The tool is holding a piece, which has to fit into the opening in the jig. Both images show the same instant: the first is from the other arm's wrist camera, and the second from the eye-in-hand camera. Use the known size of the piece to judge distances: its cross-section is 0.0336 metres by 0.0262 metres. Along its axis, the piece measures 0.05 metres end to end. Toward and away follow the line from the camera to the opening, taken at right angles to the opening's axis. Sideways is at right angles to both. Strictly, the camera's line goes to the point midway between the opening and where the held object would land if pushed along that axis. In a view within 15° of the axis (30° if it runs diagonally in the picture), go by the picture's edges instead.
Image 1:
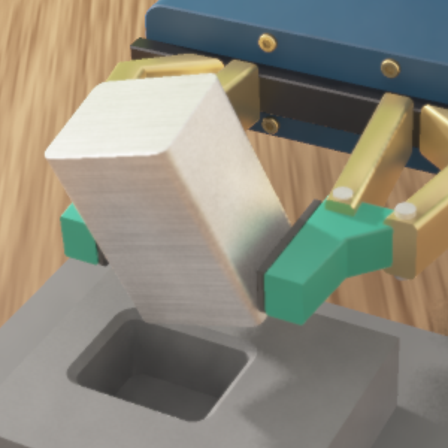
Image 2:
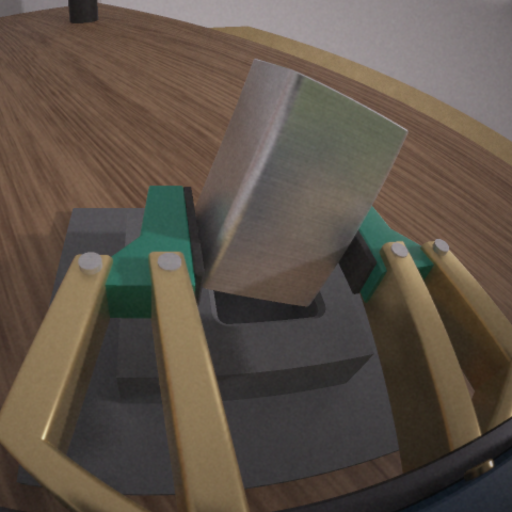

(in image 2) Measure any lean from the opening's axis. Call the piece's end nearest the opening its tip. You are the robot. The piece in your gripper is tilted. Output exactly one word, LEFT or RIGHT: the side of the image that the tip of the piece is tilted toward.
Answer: LEFT
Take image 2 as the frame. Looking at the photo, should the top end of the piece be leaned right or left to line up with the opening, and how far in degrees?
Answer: Left, 11.2°
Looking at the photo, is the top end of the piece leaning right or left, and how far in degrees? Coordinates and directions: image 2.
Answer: Right, 11.2°
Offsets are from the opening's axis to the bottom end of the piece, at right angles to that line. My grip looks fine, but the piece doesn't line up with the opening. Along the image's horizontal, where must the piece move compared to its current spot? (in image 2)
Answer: To the right of it.
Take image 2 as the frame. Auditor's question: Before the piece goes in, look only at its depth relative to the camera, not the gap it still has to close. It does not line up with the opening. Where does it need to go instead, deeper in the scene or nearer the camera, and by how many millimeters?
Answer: Deeper in the scene, 14 mm
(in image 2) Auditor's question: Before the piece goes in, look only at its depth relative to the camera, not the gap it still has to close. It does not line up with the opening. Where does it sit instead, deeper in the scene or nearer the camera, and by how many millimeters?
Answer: Nearer the camera, 14 mm
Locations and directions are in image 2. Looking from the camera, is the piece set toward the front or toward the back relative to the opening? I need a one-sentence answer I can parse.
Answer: It is set toward the front.
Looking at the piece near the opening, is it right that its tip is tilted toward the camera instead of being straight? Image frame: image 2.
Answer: Yes
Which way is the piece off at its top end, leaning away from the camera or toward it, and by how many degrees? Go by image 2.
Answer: Away from the camera, 17.7°
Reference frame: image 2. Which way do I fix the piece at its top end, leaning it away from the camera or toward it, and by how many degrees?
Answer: Toward the camera, 17.7°
